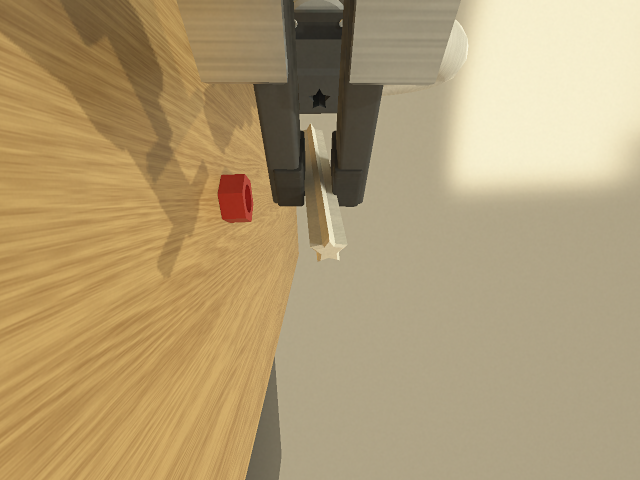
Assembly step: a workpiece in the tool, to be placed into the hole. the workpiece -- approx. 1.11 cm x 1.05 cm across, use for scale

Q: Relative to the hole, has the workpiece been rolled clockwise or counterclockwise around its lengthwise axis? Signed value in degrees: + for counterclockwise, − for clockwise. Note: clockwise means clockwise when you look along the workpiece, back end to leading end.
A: 0

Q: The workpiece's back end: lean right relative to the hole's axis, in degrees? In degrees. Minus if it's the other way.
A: +4

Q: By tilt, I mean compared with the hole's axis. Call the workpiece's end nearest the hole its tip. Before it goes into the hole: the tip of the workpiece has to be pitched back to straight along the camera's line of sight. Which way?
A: Toward the lens

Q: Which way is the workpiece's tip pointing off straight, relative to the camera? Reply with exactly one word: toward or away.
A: away
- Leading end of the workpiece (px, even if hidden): (310, 133)
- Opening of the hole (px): (319, 99)
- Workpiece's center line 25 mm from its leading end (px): (314, 159)
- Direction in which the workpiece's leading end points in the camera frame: [-0.09, -0.68, 0.73]
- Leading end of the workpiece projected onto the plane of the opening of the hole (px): (310, 99)
